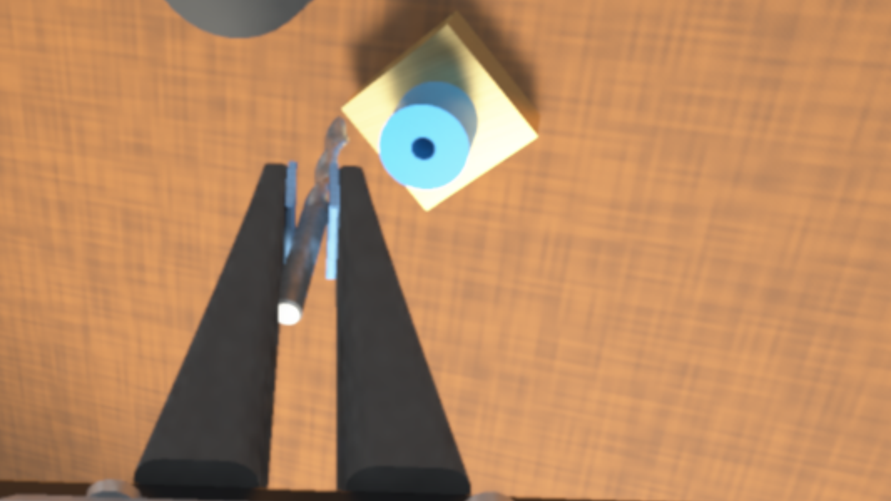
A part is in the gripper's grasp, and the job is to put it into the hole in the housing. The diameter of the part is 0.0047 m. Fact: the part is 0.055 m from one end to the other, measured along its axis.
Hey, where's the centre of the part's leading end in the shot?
[340, 126]
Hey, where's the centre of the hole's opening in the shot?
[423, 148]
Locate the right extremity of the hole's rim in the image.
[435, 149]
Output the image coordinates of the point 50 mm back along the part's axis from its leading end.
[292, 291]
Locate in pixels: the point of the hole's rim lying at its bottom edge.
[422, 160]
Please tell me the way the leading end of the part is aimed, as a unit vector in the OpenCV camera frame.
[0.17, -0.56, 0.81]
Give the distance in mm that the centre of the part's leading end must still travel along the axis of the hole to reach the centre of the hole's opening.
3.9 mm
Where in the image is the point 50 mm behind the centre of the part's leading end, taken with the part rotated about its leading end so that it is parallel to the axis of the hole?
[251, 238]
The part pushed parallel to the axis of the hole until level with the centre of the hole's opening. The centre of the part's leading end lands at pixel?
[345, 120]
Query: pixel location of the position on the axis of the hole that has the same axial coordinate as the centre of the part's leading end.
[419, 155]
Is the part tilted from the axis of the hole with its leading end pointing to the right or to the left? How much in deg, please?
left, 6.7°
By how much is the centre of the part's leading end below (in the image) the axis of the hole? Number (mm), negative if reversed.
-4.4
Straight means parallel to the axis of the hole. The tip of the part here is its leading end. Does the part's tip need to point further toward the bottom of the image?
Yes
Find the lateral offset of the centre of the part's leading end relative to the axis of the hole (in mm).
16.5 mm
